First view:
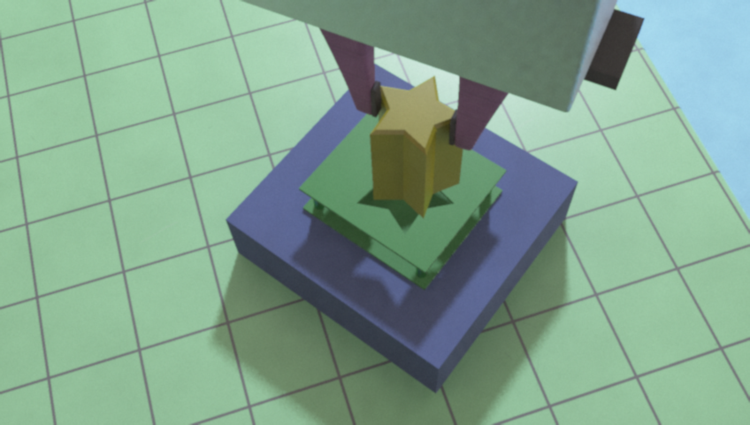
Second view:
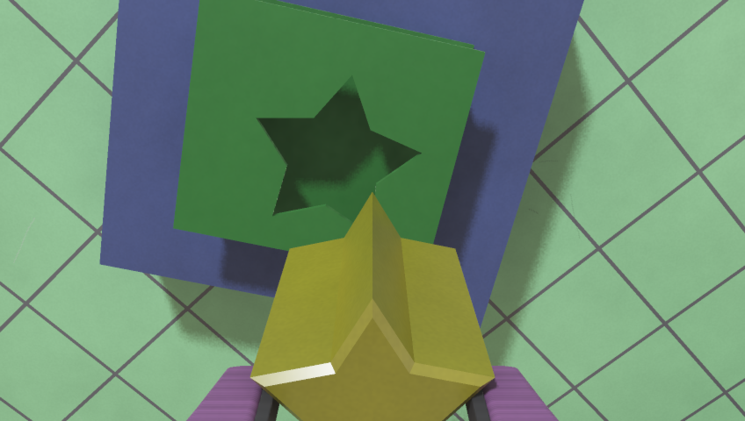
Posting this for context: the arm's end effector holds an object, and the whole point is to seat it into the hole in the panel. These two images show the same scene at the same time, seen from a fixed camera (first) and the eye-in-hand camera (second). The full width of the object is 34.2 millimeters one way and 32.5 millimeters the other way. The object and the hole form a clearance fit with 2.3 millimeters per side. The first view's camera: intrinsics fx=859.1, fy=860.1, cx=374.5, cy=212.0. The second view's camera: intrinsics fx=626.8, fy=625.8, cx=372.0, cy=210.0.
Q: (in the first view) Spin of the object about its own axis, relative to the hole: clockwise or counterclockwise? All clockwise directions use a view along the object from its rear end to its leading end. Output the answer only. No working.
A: counterclockwise
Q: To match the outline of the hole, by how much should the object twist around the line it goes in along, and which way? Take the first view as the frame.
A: Clockwise, 12°.
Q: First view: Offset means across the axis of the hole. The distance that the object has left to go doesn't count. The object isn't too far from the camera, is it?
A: No, it isn't.
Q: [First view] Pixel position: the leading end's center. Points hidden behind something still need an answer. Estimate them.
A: (413, 181)
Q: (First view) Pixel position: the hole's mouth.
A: (405, 189)
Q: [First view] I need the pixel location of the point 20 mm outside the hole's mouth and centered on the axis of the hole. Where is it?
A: (405, 165)
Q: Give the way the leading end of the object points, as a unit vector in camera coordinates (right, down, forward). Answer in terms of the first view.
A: [0.03, 0.48, 0.87]
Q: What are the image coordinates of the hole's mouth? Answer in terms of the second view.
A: (334, 161)
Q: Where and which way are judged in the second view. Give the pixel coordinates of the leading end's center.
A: (372, 270)
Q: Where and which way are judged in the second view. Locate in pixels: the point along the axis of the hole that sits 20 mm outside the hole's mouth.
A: (329, 185)
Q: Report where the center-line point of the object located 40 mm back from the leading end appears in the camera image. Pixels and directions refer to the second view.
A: (372, 385)
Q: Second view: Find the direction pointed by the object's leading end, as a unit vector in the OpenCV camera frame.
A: [0.00, -0.35, 0.94]
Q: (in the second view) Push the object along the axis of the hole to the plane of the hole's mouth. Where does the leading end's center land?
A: (372, 212)
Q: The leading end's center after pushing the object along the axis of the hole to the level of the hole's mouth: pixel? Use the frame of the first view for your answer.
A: (412, 223)
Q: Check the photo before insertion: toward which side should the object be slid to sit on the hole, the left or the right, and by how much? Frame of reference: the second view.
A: The left, 11 mm
